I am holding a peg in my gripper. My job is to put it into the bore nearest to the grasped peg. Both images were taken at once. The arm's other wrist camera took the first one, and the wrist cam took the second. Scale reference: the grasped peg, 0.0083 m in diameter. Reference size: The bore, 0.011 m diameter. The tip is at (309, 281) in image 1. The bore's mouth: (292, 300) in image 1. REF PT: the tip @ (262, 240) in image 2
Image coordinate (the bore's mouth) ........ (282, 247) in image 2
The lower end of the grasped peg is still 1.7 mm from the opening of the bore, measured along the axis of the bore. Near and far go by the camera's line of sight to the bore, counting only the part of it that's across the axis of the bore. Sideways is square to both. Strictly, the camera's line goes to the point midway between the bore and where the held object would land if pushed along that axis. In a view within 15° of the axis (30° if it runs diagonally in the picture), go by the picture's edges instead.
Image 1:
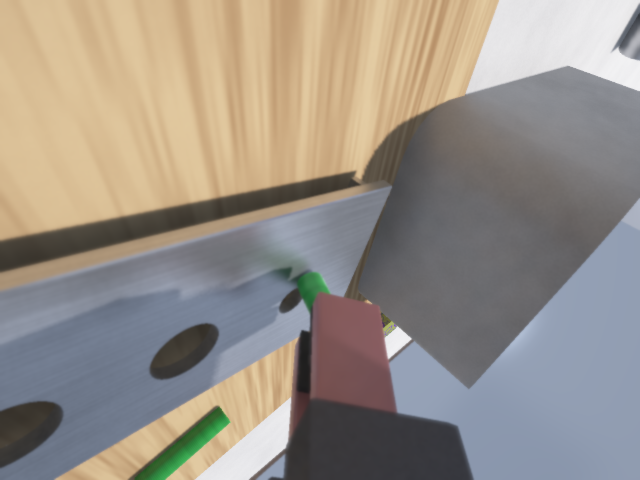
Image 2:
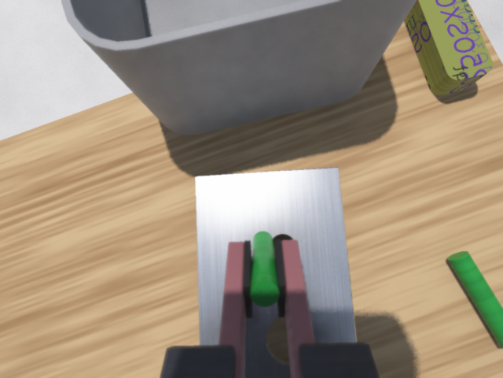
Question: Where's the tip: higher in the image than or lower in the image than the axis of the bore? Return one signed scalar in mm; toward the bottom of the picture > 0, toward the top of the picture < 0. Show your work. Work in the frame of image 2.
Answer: Tip at (262, 240), bore at (282, 247)
Gap along the axis ≈ 1.7 mm
Pushed straight in, it lands at (262, 240)
Its miss has a component of 6.8 px toward the top of the picture
Scale that way ≈ 2.44 px/mm
Offset = 6.8 / 2.44 = 2.8 mm
Answer: -2.8
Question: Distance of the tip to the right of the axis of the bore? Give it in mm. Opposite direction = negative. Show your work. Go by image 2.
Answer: Tip at (262, 240), bore at (282, 247)
Gap along the axis ≈ 1.7 mm
Pushed straight in, it lands at (262, 240)
Its miss has a component of 20.0 px to the left
Scale that way ≈ 2.4 px/mm
Offset = 20.0 / 2.4 = 8.3 mm
Answer: -8.3
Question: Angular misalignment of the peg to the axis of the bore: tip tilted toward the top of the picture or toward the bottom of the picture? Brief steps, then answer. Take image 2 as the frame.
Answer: Tip at (262, 240)
30 mm back along its center line: (264, 278)
If it were straight, that would be at (260, 242)
The difference has a component of 37.1 px toward the bottom of the picture
At about 3.28 px/mm, that's 37.1 / 3.28 = 11.3 mm
Its back end leans asin(11.3 / 30) = 22° that way, so its tip points toward the top of the picture
Answer: Up
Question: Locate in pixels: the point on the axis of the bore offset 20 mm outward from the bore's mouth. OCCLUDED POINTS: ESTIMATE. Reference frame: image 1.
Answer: (336, 344)
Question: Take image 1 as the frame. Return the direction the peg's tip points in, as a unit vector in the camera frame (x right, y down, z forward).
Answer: [-0.36, -0.63, 0.69]
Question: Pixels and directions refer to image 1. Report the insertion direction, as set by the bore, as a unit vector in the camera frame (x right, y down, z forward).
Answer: [-0.67, -0.57, 0.47]
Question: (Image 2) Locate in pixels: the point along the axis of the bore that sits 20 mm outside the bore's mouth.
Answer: (285, 249)
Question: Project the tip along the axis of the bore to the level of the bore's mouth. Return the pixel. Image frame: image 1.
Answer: (306, 278)
